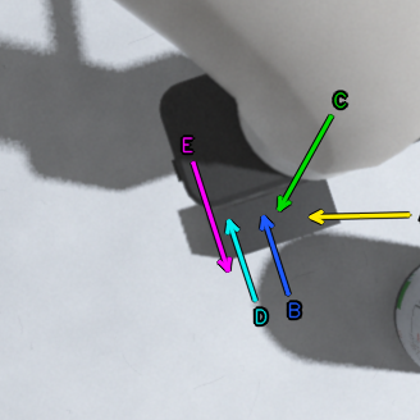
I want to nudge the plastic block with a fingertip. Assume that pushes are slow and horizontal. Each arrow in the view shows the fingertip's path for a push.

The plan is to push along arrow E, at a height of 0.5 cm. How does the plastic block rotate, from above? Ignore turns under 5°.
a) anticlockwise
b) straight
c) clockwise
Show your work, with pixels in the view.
The push goes from (193, 162) to (227, 269).
In the view, it goes mostly down.
The center of mass is at (272, 219).
The push's line passes left of the center of mass.
Pushing down, left of the center of mass, turns it counterclockwise.
Answer: a
